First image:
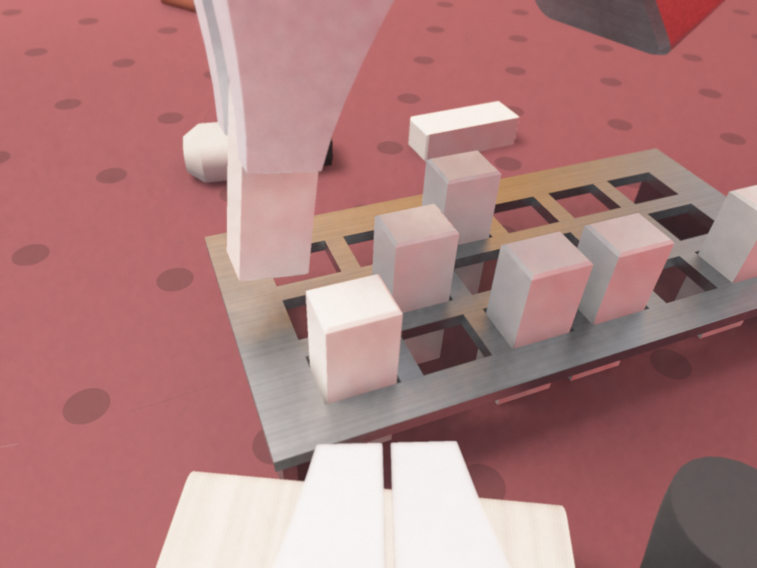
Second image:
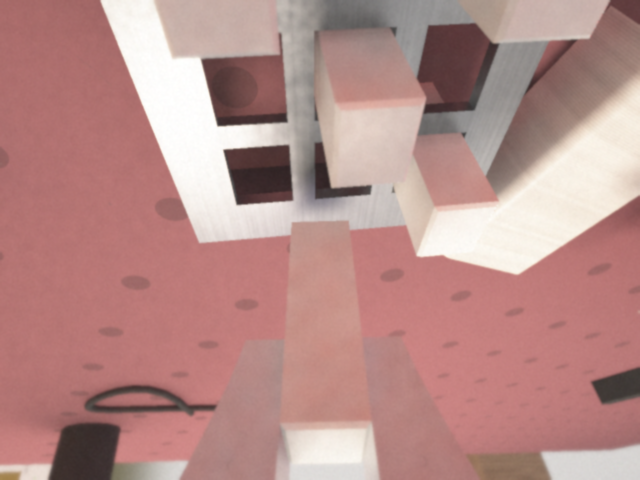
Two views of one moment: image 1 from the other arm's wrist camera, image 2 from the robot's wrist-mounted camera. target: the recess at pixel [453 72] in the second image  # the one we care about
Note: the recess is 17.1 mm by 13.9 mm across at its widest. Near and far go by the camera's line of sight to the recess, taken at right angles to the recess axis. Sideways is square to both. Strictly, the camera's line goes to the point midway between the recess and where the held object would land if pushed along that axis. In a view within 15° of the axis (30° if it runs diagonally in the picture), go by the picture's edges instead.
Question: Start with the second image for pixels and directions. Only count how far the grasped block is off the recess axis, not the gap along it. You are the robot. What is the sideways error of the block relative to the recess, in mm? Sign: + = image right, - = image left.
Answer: -36.2 mm

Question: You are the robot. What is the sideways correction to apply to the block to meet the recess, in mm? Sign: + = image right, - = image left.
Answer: +36.2 mm

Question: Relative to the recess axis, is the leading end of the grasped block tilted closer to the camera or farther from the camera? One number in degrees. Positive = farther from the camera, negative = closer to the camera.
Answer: +10

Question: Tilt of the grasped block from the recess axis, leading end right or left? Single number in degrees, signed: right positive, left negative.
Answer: +2

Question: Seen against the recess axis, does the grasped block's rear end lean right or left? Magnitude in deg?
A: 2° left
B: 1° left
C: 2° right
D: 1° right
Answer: A

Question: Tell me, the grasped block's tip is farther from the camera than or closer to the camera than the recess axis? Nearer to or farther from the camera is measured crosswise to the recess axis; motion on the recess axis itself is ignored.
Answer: farther

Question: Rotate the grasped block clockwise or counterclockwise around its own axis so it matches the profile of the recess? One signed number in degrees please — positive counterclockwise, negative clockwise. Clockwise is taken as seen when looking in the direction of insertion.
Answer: -1
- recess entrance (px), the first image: (444, 343)
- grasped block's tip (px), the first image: (267, 264)
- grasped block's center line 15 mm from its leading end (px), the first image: (270, 205)
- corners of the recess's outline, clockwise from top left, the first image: (398, 331), (463, 314), (492, 355), (423, 375)
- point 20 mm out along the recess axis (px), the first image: (455, 277)
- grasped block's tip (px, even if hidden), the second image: (320, 244)
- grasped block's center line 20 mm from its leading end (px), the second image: (322, 316)
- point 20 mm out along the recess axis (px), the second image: (497, 138)
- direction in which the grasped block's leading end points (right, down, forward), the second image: [-0.01, -0.68, 0.73]
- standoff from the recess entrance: 12.0 mm
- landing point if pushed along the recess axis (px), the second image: (315, 206)
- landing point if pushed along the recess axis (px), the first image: (271, 303)

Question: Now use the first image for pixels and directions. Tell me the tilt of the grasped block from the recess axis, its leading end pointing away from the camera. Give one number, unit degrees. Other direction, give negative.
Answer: -8

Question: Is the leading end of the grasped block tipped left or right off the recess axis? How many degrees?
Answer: 6° left

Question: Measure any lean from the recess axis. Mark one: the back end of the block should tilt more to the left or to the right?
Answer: left
